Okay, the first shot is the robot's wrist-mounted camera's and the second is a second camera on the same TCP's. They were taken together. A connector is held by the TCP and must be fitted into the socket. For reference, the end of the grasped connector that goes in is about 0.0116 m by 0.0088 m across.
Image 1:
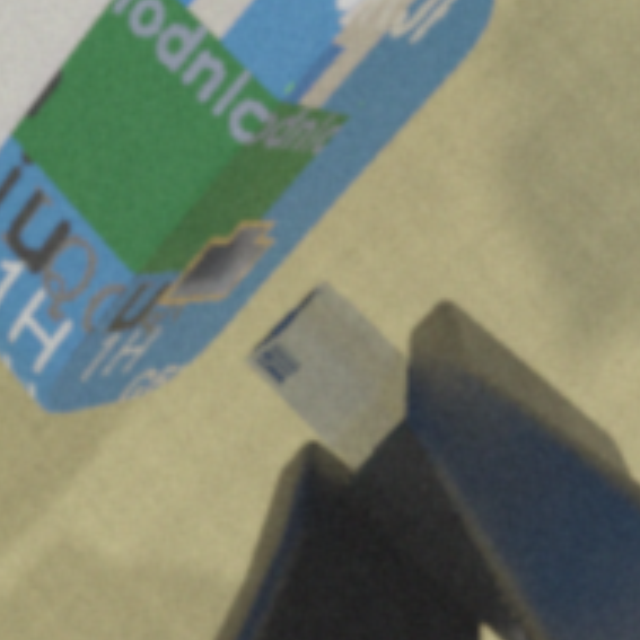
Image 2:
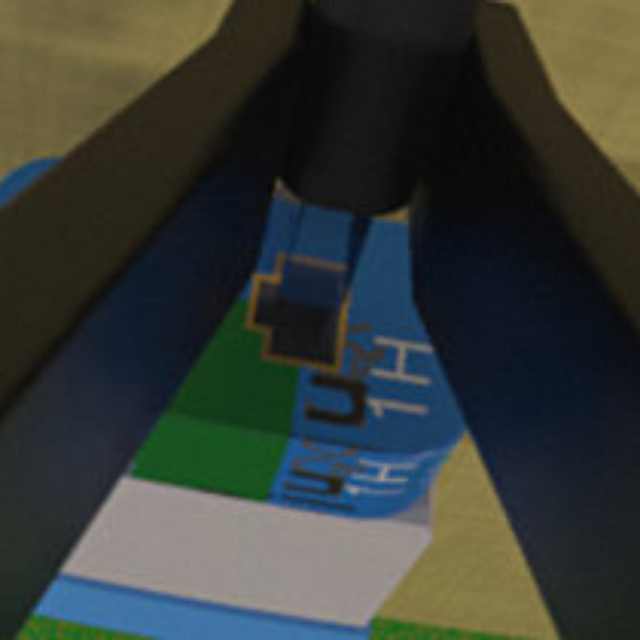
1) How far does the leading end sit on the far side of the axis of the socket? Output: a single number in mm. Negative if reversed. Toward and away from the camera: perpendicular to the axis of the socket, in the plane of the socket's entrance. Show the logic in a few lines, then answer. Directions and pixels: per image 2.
Image 2: leading end at (314, 264), socket at (308, 311)
Image 1: leading end at (283, 323), socket at (218, 270)
Let g be the gap along the axis, d the offset away from image 2's camera, and s the offset to the right in image 2
s ≈ -1.0 mm
In image 2 it looks 4.9 mm out along the axis: 0.5 g + 0.87 d + 0.01 s = 4.9
In image 1 it looks 8.1 mm out along the axis: 0.95 g + 0.31 d + 0.07 s = 8.1
Solving: g = 8.3 mm, d = 0.9 mm
=> +0.9
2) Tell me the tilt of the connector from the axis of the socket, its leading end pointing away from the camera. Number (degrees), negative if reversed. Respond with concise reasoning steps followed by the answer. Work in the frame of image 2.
If it were straight, the connector would be seen about 32° from end-on
It's seen about 43° from end-on
Its tail end leans 43 - 32 = 11° further from the camera, so its leading end points nearer to the camera
=> -11
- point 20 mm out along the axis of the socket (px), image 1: (353, 418)
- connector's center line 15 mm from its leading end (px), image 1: (394, 431)
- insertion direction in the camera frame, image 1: [-0.67, -0.73, 0.14]
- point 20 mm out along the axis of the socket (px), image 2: (342, 215)
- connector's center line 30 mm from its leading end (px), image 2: (381, 48)
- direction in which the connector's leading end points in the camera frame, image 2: [-0.21, 0.76, 0.62]
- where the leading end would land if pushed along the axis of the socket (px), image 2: (301, 302)
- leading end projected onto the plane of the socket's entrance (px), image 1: (228, 263)
